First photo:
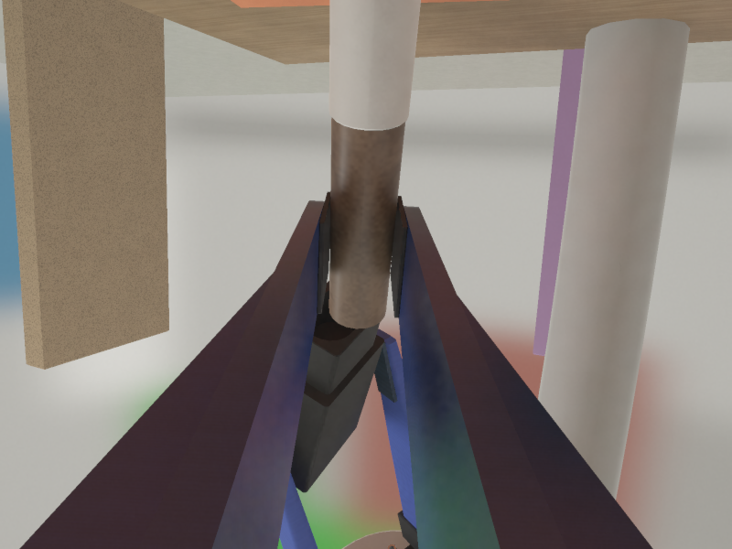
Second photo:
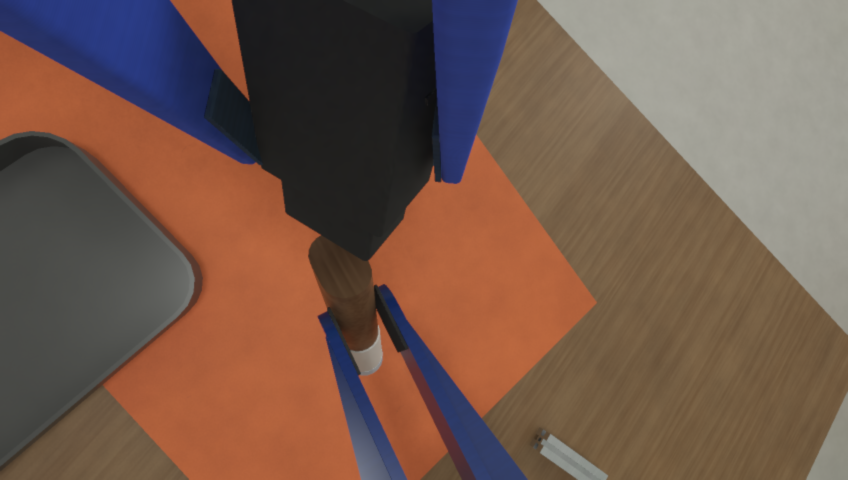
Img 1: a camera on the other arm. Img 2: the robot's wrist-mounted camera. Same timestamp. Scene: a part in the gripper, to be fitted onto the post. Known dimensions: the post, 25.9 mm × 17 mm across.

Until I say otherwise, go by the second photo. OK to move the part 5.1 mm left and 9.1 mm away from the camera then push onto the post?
No. That move goes the wrong way. Swing the part's tail end 8.0 degrees left and 2.9 degrees toward the camera, pivoting on its leading end. Turn it 28.5 degrees clockwise, as seen from its tail end. Shift the part 5.1 mm left and 9.1 mm toward the camera. Then slide it straight on.

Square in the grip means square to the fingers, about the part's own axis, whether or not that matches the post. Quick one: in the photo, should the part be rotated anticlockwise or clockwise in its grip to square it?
It should be rotated anticlockwise in its grip.

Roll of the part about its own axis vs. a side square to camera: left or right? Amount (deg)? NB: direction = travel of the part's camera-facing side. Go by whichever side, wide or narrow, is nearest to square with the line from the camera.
left, 33.7 degrees

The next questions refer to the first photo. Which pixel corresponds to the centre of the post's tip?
(358, 298)

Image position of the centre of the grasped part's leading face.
(335, 313)

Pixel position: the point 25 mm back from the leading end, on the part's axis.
(324, 362)

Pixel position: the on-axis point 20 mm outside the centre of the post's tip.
(355, 344)

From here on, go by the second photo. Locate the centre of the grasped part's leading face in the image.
(346, 214)

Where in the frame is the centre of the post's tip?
(339, 263)

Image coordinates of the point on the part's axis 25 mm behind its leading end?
(348, 157)

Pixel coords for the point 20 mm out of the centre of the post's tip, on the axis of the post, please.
(332, 231)

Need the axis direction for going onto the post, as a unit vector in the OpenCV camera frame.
[-0.05, 0.50, 0.86]

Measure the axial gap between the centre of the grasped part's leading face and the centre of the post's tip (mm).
13.7 mm

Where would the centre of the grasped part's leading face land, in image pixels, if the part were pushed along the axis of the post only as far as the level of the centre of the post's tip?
(350, 236)

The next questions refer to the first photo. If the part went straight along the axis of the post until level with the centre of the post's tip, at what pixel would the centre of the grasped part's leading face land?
(336, 281)

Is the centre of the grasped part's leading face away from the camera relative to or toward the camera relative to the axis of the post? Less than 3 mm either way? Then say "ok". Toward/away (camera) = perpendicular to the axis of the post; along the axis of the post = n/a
away

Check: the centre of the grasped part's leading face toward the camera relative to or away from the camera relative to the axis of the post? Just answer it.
away
